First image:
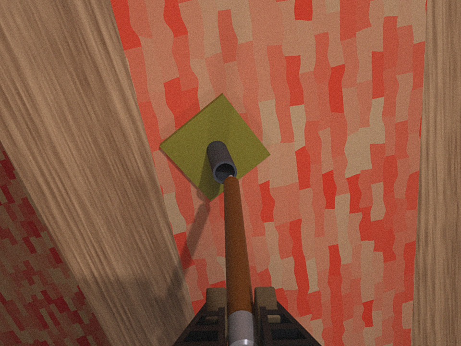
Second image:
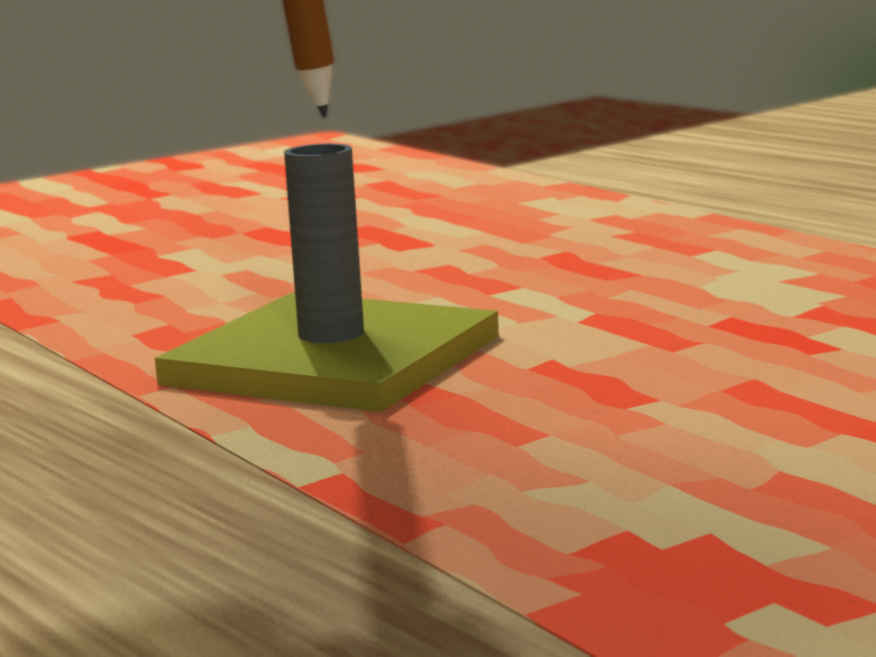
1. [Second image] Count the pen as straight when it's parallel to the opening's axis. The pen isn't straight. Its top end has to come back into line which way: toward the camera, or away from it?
away
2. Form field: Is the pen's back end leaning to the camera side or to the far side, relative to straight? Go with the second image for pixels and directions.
The back end leans 3° to the camera side.
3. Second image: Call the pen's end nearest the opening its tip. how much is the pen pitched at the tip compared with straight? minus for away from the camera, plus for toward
-3°
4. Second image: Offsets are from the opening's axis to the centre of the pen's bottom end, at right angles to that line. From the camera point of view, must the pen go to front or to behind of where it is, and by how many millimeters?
To front, 2 mm
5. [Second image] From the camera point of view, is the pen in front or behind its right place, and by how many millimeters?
Behind, 2 mm
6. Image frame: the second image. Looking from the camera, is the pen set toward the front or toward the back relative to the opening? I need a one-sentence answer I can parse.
It is set toward the back.
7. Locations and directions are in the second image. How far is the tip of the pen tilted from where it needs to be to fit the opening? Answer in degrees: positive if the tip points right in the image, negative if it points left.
+6°
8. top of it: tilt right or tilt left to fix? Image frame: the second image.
right
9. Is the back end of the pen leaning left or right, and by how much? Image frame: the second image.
Left, 6°
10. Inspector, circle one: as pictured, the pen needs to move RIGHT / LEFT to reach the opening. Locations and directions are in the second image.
Left
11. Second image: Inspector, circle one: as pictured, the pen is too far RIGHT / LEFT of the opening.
Right
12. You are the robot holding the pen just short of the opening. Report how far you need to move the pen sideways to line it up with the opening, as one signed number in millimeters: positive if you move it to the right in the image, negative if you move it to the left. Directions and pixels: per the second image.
-2 mm
